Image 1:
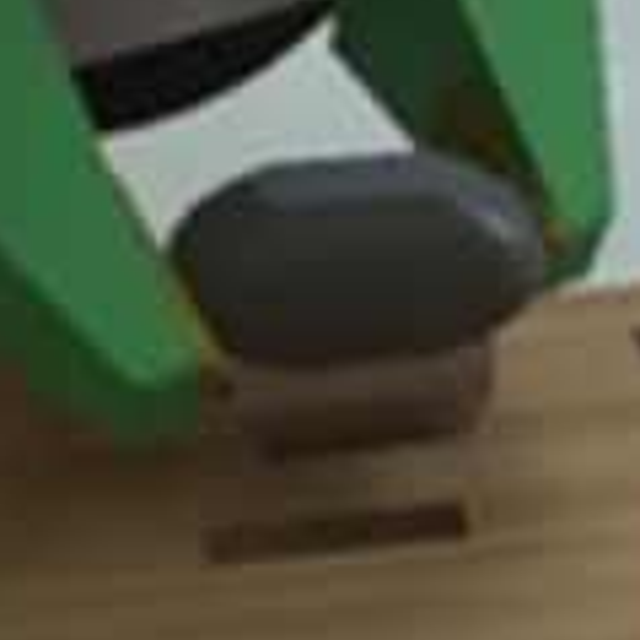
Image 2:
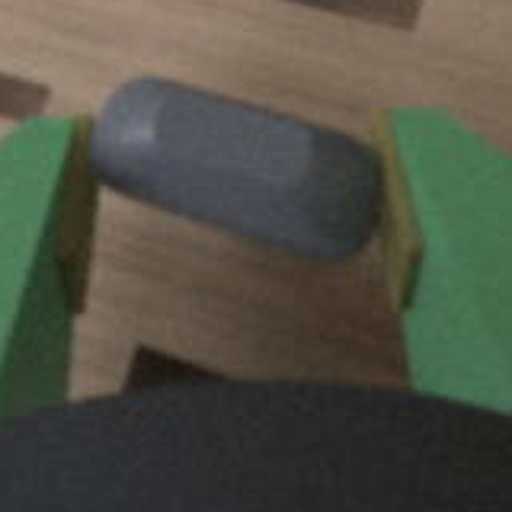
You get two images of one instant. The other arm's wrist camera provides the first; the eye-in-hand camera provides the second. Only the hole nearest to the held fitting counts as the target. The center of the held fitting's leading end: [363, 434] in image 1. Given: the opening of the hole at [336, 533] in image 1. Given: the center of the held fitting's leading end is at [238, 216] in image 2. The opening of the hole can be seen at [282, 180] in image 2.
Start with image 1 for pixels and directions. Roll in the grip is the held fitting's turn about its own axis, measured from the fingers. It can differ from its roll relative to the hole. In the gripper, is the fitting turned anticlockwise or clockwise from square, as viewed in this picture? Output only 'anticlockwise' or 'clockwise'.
clockwise
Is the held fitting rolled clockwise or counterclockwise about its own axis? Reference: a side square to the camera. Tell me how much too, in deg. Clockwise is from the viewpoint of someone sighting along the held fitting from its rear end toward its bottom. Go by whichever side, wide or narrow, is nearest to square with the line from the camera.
counterclockwise, 6.6 degrees
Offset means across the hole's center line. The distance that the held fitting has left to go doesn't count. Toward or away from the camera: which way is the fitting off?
Away from the camera
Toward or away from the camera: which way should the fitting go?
Toward the camera
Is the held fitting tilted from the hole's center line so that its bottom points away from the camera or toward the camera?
away
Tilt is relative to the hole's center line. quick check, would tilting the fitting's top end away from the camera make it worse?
no
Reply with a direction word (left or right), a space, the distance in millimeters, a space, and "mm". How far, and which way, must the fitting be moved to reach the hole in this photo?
left 3.7 mm
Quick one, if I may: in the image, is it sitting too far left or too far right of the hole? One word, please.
right
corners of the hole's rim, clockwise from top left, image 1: [201, 528], [459, 499], [472, 537], [206, 569]
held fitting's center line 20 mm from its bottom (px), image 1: [356, 290]
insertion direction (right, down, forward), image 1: [-0.02, 0.82, 0.57]
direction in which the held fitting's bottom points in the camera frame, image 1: [-0.05, 0.74, 0.67]
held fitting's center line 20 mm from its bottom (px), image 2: [234, 174]
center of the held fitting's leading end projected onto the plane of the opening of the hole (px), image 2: [241, 223]
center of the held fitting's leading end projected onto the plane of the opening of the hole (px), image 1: [365, 486]
